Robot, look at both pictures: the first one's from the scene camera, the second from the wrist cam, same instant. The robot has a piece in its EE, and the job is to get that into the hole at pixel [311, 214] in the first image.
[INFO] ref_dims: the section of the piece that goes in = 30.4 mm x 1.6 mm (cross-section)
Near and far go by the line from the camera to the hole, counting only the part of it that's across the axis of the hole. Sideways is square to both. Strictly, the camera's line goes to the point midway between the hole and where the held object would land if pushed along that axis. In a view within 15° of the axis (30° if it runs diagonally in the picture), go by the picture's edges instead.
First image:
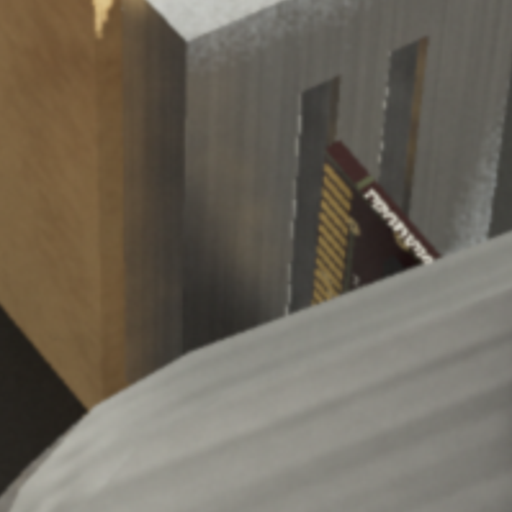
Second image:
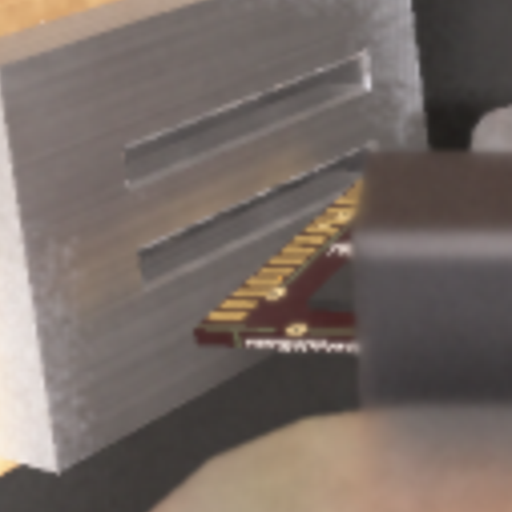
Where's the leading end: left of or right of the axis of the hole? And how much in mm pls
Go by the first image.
0 mm
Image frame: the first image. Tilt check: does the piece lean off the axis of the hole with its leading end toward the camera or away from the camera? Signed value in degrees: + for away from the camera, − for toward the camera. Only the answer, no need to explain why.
-10
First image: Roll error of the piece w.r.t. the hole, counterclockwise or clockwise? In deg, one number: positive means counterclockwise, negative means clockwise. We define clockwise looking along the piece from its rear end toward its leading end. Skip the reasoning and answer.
8
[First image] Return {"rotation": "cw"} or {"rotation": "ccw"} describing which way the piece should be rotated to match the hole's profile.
{"rotation": "cw"}
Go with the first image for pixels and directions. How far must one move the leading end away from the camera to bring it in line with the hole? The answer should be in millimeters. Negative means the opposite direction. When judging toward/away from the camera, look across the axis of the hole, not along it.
4
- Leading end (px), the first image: x=323, y=234
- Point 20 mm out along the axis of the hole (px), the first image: x=444, y=355
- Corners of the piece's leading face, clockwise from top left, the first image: x=323, y=147, x=339, y=138, x=322, y=311, x=308, y=320
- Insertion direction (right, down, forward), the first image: [-0.61, -0.63, 0.49]
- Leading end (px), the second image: x=285, y=253
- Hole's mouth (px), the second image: x=269, y=210
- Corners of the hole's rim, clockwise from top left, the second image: x=142, y=252, x=375, y=145, x=378, y=174, x=147, y=285
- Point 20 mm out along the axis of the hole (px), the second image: x=428, y=233
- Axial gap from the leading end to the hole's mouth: 5 mm
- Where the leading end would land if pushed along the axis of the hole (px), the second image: x=247, y=247
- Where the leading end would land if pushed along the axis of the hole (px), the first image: x=290, y=200
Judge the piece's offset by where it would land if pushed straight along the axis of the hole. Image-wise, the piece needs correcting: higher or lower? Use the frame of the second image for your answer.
Higher
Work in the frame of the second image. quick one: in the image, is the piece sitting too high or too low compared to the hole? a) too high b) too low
b
